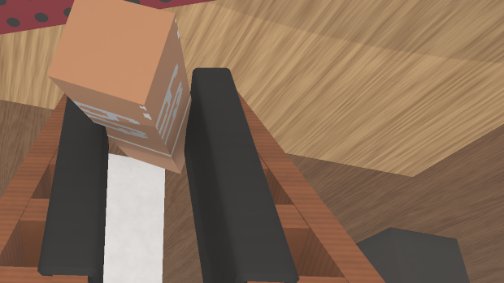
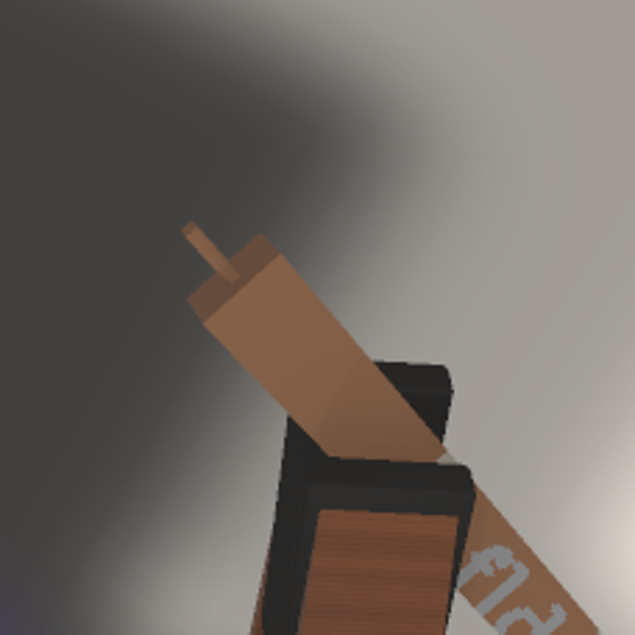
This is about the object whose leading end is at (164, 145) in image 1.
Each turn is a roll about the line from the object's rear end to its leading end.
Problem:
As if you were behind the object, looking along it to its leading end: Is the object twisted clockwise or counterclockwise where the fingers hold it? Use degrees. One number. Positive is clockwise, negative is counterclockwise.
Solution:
+18
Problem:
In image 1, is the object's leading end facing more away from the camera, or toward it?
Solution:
Away
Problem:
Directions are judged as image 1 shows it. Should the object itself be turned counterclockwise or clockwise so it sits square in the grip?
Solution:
Counterclockwise
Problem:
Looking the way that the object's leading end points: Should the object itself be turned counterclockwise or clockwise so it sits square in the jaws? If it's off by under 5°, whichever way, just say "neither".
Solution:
Counterclockwise
